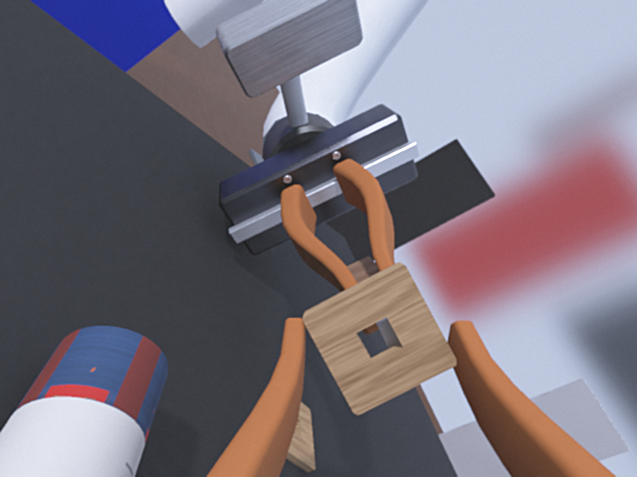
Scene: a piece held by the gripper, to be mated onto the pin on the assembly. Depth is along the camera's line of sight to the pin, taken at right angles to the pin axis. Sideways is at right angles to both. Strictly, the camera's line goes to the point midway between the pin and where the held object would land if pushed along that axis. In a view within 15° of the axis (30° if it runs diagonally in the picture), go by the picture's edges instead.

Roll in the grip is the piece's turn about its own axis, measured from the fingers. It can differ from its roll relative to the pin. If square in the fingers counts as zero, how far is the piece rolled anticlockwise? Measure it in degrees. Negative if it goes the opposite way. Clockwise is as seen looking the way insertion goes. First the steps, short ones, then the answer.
Across its leading end, its midline runs from (328, 361) to (428, 309)
Square in the fingers, that would run from (321, 334) to (434, 337)
So it's rolled about 29° anticlockwise
Answer: 29

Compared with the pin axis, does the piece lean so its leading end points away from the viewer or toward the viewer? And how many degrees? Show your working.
Leading end at (377, 335)
10 mm back along its center line: (381, 346)
If it were straight, that would be at (382, 346)
The difference has a component of 1.0 px toward the viewer
At about 3.24 px/mm, that's 1.0 / 3.24 = 0.3 mm
Its tail end leans asin(0.3 / 10) = 2° that way, so its leading end points away from the viewer
Answer: 2 deg away

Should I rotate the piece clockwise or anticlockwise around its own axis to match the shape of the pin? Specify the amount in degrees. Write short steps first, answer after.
Across its leading end, its midline runs from (328, 361) to (428, 309)
Matched to the pin, that would run from (327, 358) to (429, 312)
So it's rolled about 3° anticlockwise
Answer: 3 deg clockwise
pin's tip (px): (397, 331)
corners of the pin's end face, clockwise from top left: (376, 323), (405, 310), (418, 338), (389, 351)
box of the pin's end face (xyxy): [376, 310, 418, 351]
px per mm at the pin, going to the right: 3.0
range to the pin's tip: 13.6 cm
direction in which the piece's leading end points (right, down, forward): [0.04, -0.06, 1.00]
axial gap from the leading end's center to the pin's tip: 2.7 mm
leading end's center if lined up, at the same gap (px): (399, 333)
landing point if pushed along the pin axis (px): (376, 333)
